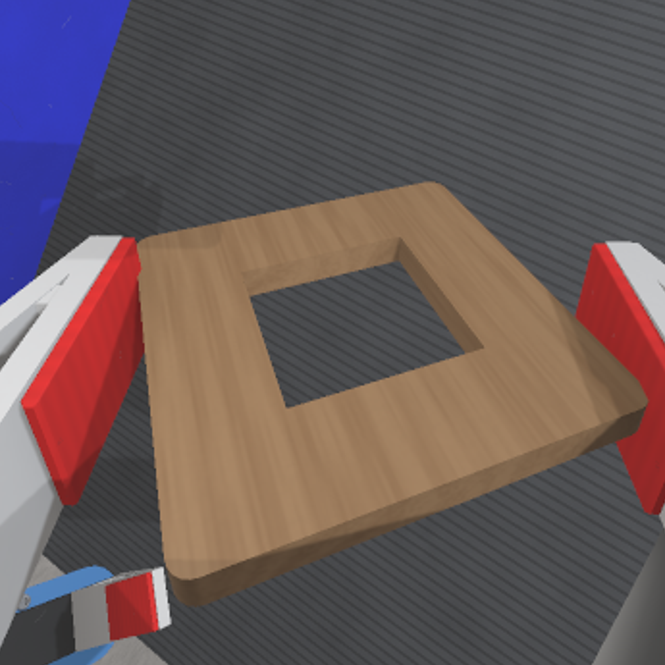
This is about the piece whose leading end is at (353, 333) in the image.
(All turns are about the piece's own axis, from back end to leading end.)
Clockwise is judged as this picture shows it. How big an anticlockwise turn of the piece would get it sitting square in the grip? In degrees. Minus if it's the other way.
-21.8
